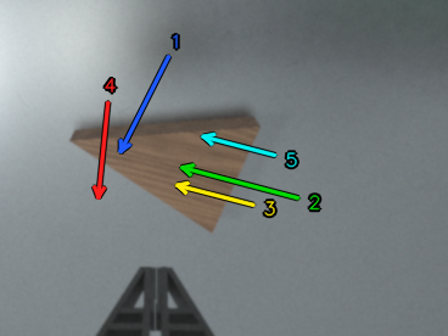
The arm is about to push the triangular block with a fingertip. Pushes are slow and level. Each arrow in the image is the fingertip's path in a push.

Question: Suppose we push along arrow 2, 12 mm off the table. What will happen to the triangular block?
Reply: It slides along with almost no turn.
